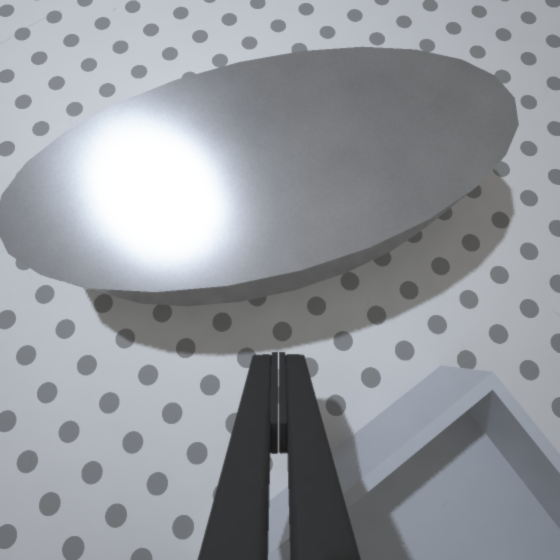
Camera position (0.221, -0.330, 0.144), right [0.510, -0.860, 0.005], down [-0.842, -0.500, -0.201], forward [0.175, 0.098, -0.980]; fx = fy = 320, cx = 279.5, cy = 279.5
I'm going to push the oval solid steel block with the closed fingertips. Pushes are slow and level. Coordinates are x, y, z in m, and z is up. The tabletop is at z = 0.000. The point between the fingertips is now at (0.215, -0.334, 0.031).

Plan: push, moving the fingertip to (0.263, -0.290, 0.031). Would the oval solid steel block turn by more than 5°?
Yes.

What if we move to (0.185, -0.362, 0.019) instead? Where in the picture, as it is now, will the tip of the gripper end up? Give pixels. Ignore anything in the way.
(304, 482)

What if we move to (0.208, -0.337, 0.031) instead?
(275, 389)

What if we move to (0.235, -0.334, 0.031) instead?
(307, 314)

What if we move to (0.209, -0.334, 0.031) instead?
(270, 380)

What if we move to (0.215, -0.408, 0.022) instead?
(462, 477)
